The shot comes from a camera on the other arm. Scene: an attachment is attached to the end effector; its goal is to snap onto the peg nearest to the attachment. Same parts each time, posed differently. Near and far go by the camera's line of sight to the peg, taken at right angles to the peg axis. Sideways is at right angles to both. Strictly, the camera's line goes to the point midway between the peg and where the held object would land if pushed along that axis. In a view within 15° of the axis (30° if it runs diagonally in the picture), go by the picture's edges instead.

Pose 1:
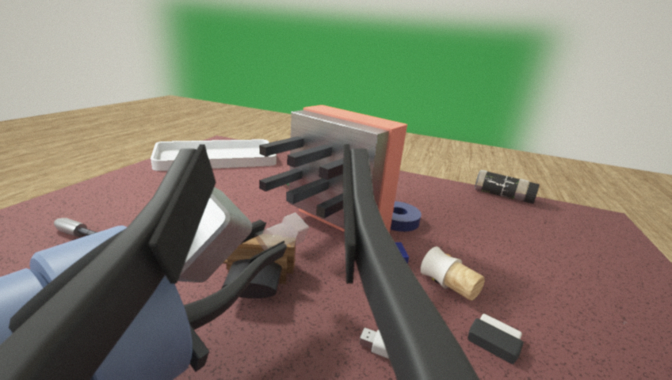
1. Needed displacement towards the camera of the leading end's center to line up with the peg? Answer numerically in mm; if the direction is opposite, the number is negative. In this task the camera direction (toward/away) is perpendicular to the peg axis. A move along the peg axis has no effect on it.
-3.2

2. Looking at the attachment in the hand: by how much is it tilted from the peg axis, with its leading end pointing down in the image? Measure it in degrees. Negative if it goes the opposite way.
3

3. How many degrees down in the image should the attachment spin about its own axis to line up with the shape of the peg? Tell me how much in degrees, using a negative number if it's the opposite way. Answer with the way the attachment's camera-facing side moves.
-21
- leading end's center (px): (299, 227)

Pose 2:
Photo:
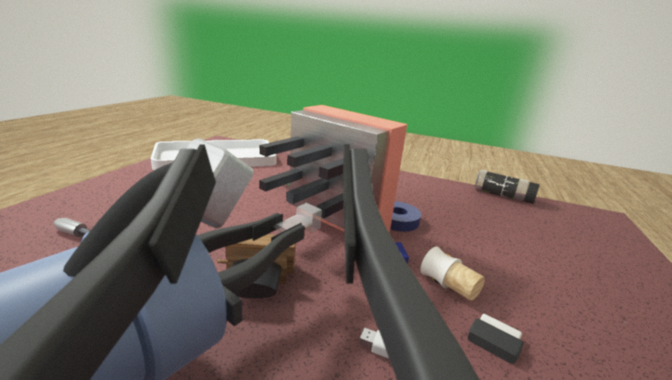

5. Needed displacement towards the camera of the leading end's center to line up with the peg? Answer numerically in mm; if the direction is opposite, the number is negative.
0.0

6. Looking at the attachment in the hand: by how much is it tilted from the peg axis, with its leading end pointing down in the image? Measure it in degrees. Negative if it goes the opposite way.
0

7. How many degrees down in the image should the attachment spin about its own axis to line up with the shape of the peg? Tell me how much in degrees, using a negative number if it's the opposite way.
0
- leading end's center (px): (313, 215)

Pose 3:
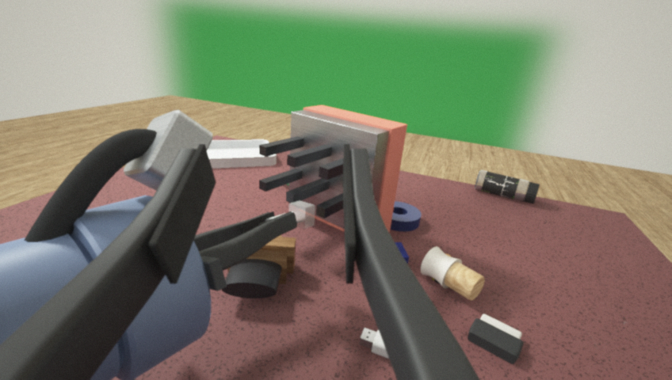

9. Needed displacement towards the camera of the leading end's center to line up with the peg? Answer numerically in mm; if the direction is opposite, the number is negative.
-3.3

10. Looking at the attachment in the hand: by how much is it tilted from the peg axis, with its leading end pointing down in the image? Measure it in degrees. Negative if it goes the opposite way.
5

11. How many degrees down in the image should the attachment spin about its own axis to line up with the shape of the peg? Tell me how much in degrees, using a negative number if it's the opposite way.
7
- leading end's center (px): (306, 212)

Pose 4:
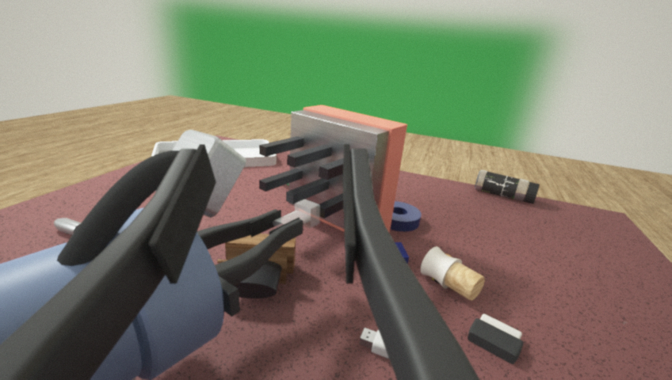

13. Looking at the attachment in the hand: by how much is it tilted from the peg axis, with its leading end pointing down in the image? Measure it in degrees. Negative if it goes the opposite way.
0

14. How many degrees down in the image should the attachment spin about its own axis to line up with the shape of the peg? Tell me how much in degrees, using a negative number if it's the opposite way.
3
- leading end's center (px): (311, 211)

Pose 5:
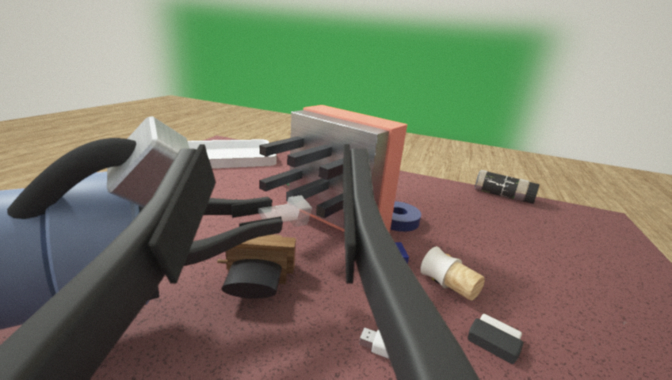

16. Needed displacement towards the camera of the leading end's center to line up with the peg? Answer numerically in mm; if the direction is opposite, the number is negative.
-5.8

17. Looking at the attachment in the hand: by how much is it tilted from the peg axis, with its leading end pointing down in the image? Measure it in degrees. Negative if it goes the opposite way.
13

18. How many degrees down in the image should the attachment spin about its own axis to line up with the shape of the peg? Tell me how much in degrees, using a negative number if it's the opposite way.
-12
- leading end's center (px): (304, 210)

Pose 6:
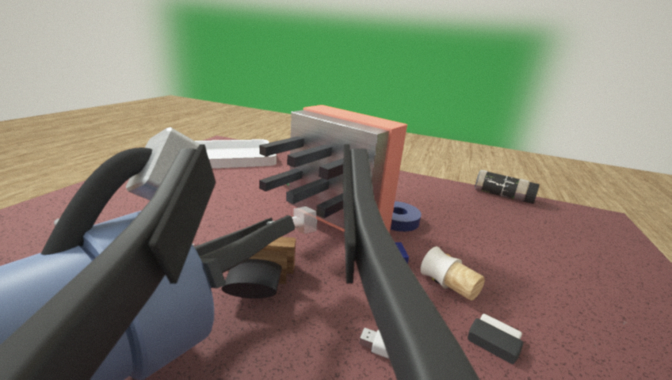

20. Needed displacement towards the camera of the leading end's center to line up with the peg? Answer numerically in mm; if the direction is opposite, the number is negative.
0.7

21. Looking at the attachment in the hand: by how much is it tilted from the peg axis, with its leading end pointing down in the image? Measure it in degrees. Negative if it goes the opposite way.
13

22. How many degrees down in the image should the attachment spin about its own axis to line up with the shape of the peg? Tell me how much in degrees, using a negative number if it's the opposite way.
11
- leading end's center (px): (311, 218)
